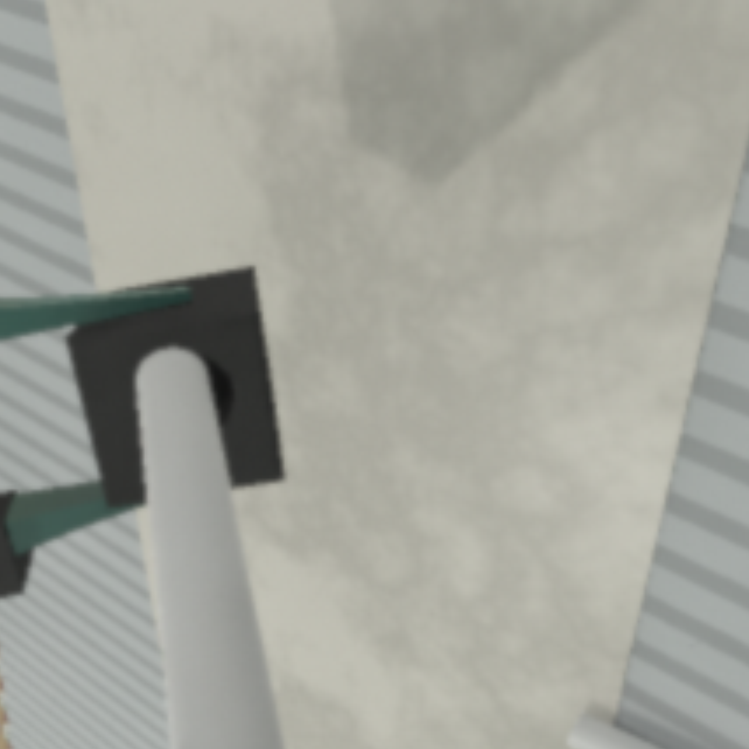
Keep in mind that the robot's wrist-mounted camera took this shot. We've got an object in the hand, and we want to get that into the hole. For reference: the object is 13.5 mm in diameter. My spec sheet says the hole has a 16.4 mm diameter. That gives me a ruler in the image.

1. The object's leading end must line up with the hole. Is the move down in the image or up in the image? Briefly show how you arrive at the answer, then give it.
Tip at (172, 380), hole at (194, 396)
Gap along the axis ≈ 10.9 mm
Pushed straight in, it lands at (176, 367)
Its miss has a component of 29.5 px up in the image
Scale that way ≈ 4.85 px/mm
Offset = 29.5 / 4.85 = 6.1 mm
Answer: Down
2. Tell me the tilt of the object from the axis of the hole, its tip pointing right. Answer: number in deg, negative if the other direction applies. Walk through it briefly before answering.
Tip at (172, 380)
50 mm back along its center line: (199, 559)
If it were straight, that would be at (144, 467)
The difference has a component of 49.9 px right
At about 7.01 px/mm, that's 49.9 / 7.01 = 7.1 mm
Its back end leans asin(7.1 / 50) = 8° that way, so its tip points left
Answer: -8
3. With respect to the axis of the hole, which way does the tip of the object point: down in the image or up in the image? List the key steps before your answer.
Tip at (172, 380)
50 mm back along its center line: (199, 559)
If it were straight, that would be at (144, 467)
The difference has a component of 99.2 px down in the image
At about 6.48 px/mm, that's 99.2 / 6.48 = 15.3 mm
Its back end leans asin(15.3 / 50) = 18° that way, so its tip points up in the image
Answer: Up
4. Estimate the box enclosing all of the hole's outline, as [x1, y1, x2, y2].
[154, 356, 234, 435]
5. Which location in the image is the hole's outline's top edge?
(193, 356)
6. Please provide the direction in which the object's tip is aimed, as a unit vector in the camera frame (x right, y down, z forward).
[-0.14, -0.67, 0.73]
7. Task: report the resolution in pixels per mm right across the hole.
4.9
